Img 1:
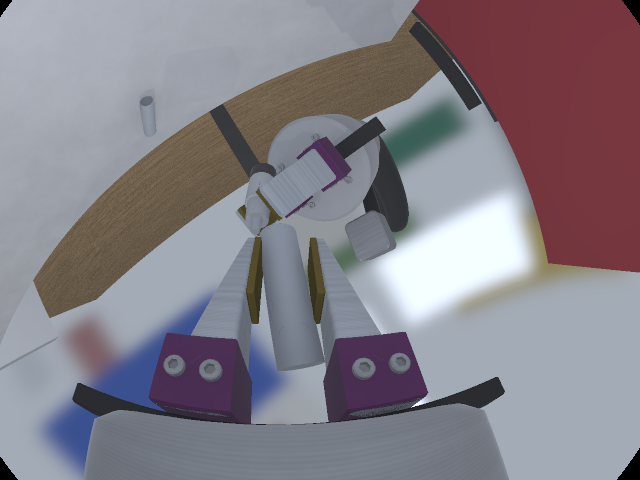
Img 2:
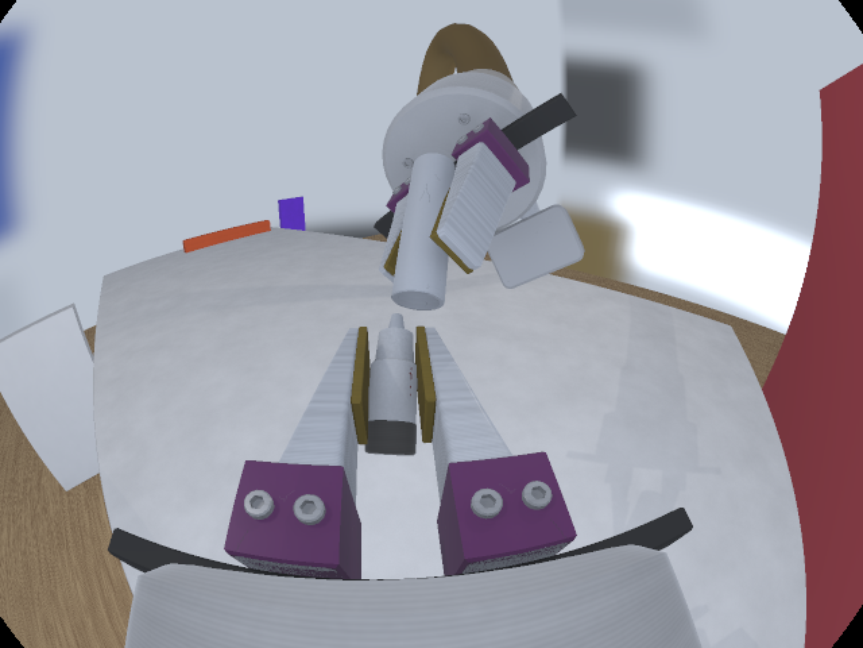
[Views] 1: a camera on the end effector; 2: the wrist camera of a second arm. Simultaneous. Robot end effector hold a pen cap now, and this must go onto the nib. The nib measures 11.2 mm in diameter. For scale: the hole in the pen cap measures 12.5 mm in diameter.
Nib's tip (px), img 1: (255, 231)
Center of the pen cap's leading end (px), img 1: (277, 234)
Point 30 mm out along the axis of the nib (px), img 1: (249, 299)
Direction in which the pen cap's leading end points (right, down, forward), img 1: [-0.21, -0.79, 0.57]
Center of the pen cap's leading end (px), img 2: (417, 301)
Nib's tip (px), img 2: (397, 315)
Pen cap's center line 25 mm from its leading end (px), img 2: (426, 228)
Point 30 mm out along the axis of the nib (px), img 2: (402, 238)
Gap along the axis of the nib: 1.3 mm
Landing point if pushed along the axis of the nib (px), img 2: (417, 305)
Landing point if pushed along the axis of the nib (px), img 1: (277, 232)
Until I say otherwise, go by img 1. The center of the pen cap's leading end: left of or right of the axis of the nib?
Right
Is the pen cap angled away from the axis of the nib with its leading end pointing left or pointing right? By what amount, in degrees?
9° left
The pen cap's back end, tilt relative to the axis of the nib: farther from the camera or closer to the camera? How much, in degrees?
1° farther
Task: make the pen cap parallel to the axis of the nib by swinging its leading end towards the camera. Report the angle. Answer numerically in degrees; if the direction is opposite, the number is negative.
-1
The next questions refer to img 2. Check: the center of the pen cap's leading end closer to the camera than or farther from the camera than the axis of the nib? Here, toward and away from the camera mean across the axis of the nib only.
Closer
